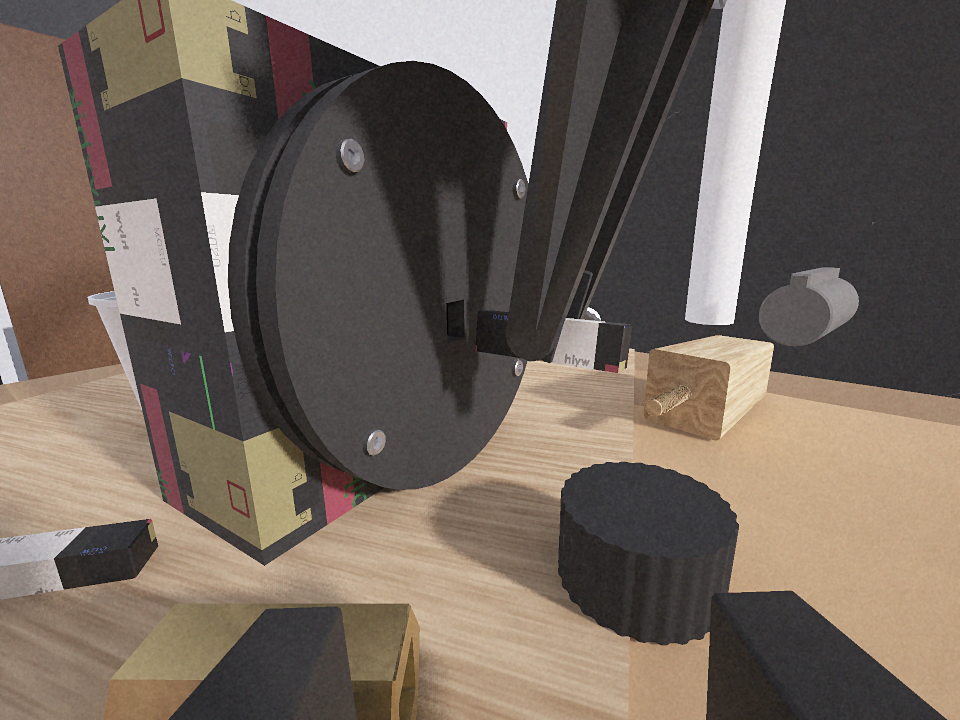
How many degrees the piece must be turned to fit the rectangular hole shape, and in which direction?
7° counterclockwise
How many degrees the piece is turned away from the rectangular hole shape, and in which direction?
7° clockwise
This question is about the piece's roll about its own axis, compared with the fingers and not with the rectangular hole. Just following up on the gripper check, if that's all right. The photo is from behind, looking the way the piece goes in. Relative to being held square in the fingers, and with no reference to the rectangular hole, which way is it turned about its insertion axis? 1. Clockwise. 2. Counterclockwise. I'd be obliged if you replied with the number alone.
1
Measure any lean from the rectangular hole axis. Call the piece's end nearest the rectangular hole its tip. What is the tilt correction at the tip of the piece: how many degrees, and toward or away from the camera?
3° away from the camera
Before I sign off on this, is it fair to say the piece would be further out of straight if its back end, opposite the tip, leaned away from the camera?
Yes
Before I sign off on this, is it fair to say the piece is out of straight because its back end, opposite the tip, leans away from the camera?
Yes
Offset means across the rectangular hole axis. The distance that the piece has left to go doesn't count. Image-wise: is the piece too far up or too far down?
Too far down
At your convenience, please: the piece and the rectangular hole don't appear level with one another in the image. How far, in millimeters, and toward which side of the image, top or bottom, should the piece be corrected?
Toward the top, 2 mm
